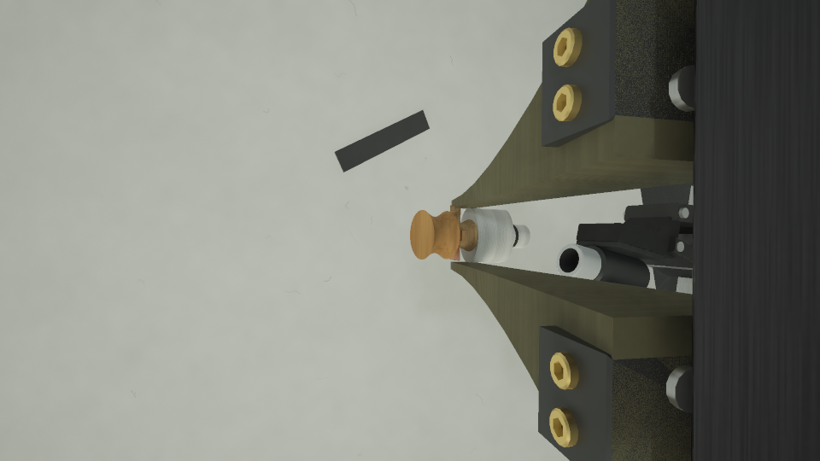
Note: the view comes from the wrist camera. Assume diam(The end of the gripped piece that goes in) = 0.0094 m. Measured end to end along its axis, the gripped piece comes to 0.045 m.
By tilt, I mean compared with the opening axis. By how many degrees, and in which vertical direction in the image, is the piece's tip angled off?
11° up
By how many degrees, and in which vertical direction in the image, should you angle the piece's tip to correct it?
11° down
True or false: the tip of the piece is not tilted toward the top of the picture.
False
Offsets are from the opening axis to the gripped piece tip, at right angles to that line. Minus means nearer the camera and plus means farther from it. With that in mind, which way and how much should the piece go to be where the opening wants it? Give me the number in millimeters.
-1 mm
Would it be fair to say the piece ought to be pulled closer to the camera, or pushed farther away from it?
pulled
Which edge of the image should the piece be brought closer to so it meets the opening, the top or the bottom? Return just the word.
bottom
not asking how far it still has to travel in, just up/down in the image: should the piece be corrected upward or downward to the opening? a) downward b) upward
a
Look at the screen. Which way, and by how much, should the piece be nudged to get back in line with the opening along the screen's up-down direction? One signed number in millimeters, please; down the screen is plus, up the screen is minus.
+4 mm
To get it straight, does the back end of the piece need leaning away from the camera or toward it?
Away from the camera
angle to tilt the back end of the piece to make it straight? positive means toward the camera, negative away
-5°
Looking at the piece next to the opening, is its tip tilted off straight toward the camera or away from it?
Its tip is tilted off away from the camera.
